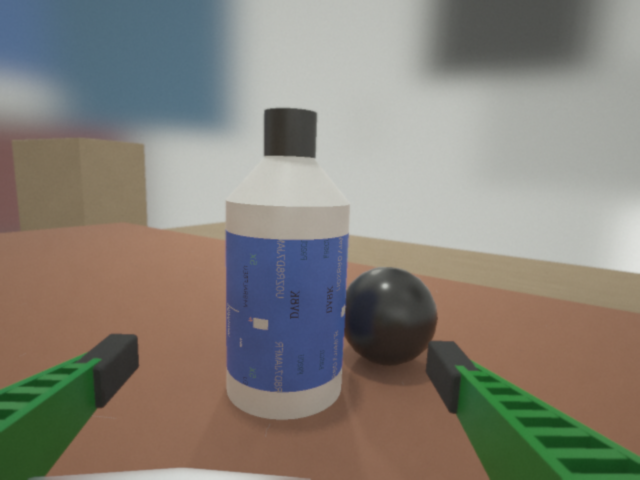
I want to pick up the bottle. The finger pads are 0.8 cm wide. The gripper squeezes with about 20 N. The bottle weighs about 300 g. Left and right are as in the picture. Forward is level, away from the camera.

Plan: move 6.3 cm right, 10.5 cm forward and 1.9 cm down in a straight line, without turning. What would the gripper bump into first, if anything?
The bottle
